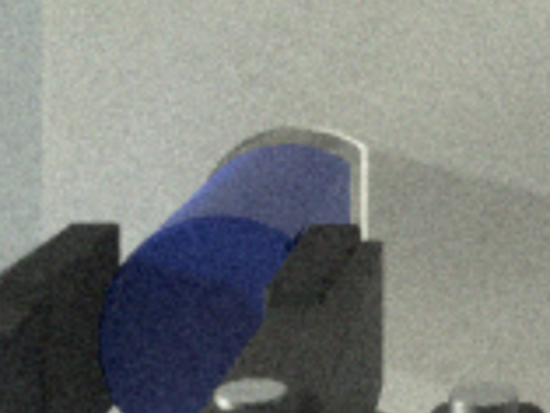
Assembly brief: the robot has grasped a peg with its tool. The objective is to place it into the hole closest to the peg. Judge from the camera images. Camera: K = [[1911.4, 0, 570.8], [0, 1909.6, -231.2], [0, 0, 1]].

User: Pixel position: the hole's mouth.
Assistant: (301, 234)

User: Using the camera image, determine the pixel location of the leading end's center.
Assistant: (290, 247)

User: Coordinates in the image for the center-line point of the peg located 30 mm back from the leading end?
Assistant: (228, 331)

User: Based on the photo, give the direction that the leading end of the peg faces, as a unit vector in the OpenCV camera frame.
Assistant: [0.04, 0.00, 1.00]

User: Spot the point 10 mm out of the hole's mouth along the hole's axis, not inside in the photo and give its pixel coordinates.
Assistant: (283, 258)

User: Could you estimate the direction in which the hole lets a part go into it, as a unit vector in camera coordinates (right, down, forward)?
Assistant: [0.04, 0.00, 1.00]

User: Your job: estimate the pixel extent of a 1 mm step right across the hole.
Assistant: 9.1

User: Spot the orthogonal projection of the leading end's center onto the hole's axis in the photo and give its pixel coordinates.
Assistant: (290, 248)

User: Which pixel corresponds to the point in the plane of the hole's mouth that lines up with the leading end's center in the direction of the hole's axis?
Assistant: (301, 233)

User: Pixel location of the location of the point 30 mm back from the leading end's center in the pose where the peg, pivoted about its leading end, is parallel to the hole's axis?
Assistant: (228, 331)

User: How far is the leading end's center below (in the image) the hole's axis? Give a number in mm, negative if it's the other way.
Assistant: -0.1

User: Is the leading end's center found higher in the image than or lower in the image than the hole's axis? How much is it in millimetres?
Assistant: higher, 0.1 mm
